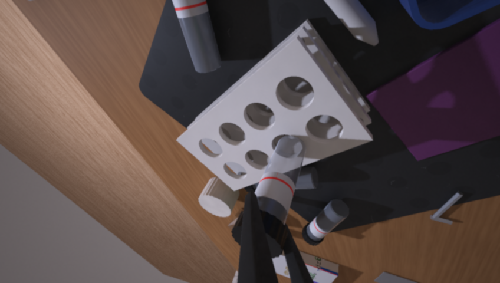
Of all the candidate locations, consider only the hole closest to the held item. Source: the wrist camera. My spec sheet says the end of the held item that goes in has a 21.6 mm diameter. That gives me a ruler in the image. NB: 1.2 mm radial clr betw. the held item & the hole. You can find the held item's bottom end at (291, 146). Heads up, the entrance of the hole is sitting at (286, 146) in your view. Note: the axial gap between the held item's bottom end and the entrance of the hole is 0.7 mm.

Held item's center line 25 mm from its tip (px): (283, 169)
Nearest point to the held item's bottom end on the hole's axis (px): (286, 147)

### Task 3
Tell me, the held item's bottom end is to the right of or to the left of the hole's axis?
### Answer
Right

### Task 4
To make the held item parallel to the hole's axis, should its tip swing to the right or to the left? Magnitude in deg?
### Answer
2.4 deg left

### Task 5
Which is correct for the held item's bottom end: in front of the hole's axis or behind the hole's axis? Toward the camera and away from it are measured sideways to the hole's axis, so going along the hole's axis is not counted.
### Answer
In front

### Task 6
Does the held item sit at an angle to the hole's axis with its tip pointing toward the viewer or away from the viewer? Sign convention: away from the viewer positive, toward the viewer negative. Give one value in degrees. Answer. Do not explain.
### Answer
2.4

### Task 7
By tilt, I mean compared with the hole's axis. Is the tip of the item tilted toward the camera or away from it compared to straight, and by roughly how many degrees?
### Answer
Away from the camera, 2.4°
